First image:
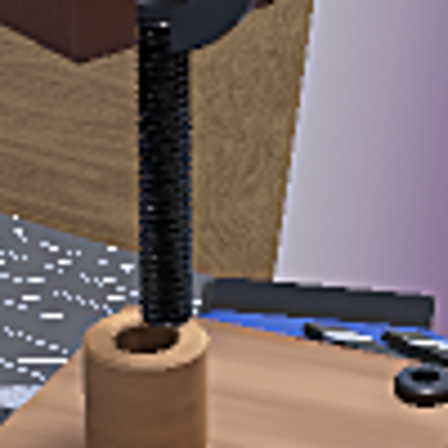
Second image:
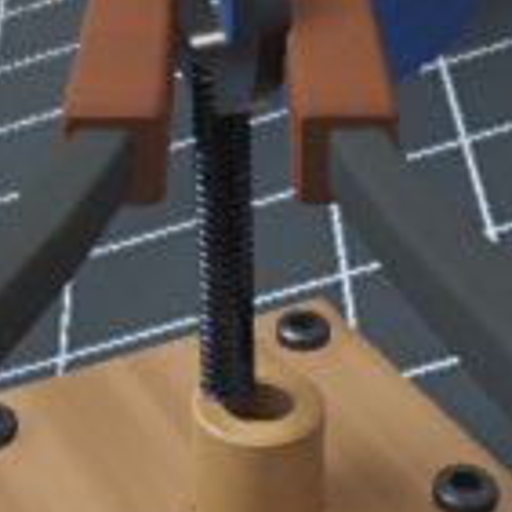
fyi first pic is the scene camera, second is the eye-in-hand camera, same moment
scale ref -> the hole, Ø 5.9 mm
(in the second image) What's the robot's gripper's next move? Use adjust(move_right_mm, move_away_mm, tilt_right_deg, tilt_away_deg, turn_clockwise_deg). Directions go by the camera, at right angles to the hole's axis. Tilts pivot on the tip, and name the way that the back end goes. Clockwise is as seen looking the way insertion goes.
adjust(2.6, 0.1, 1, 0, 0)
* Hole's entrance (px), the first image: (144, 336)
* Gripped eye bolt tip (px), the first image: (166, 316)
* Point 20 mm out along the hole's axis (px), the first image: (139, 138)
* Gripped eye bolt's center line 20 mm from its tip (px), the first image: (164, 117)
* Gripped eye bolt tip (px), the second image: (228, 388)
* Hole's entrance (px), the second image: (258, 399)
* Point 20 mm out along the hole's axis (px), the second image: (258, 188)
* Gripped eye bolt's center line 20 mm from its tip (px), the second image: (223, 176)
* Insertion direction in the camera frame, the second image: [0.00, 0.97, 0.26]
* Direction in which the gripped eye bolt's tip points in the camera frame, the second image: [0.02, 0.96, 0.27]
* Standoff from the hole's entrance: 1.1 mm
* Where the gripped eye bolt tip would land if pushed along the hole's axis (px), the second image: (228, 399)
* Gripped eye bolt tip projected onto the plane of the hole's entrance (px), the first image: (167, 327)
